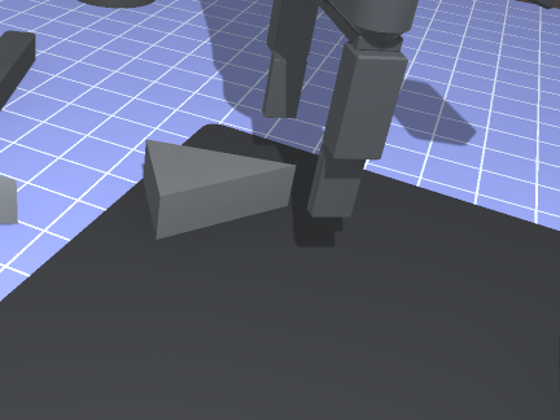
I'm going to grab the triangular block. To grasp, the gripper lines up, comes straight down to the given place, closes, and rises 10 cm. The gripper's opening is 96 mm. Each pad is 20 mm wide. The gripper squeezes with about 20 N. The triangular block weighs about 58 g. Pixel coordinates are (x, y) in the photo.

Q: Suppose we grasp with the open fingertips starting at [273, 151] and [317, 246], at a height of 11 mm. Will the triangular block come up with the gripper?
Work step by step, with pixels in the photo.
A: Way in: clear.
The fingers overlap it by 17 mm from their tips.
Width at the pads: 6 mm
Once gripped, the pads press on it about 20° from head-on.
Weight: about 58 g
Center of mass: [198, 186], 48 mm horizontally from the middle of where it's gripped
The pads can hold that.
Answer: Yes
